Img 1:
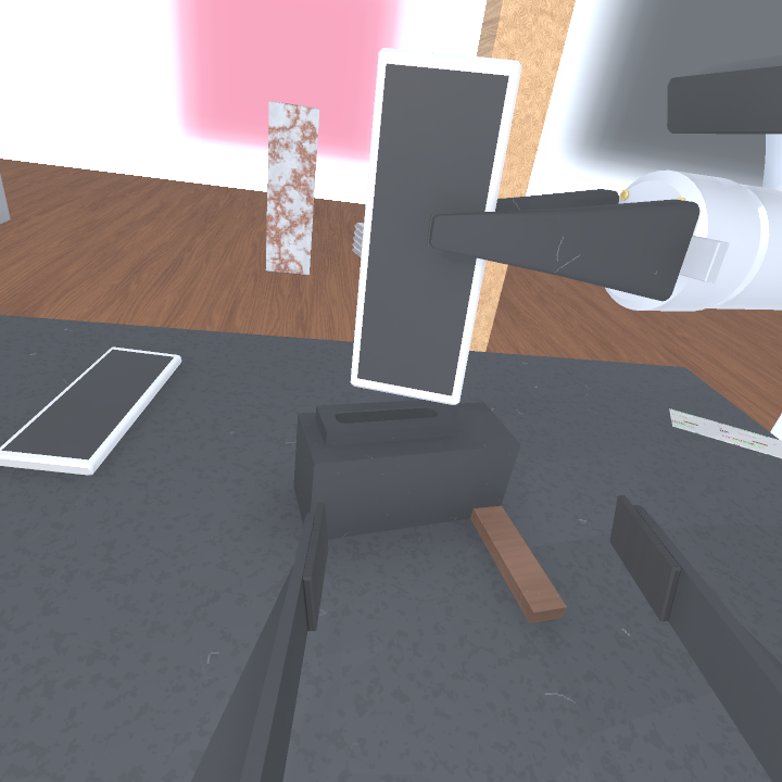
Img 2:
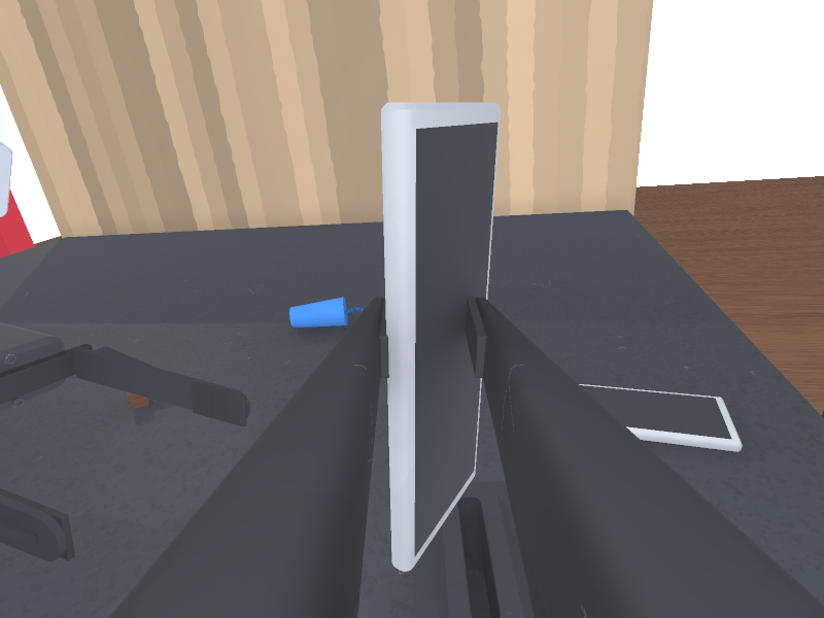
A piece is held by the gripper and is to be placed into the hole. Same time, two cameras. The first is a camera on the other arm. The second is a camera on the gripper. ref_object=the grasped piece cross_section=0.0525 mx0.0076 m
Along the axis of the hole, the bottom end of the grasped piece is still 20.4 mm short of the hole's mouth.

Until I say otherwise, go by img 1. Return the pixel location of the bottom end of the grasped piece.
x=404, y=393
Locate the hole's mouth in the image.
x=388, y=414
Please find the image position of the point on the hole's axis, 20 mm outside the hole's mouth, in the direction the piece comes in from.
x=393, y=380
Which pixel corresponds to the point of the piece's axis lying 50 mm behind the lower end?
x=418, y=289
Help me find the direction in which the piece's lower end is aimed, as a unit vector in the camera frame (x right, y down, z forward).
[-0.11, 0.90, 0.42]
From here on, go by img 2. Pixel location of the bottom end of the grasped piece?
x=437, y=515
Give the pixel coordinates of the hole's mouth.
x=476, y=551
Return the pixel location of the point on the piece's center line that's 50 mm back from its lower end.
x=441, y=398
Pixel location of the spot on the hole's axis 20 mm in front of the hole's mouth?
x=474, y=511
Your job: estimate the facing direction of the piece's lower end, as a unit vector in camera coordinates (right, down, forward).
[0.00, 0.92, 0.40]
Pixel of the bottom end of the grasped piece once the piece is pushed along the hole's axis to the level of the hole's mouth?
x=441, y=555
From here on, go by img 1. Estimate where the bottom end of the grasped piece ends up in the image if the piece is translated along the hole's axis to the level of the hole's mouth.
x=397, y=429
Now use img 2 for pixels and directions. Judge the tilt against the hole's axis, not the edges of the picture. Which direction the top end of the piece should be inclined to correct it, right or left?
It should be inclined to the left.
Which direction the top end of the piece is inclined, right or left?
It is inclined to the right.
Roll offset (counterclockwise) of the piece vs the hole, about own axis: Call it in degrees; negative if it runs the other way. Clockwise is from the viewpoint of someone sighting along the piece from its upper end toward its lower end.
-31
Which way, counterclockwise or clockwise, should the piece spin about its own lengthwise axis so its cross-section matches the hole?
counterclockwise
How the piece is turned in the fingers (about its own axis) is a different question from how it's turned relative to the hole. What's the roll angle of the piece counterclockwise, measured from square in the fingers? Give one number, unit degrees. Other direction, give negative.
-31
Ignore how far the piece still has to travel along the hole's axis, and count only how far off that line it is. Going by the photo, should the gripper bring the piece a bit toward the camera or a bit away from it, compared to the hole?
A bit away from the camera, 1.1 mm.
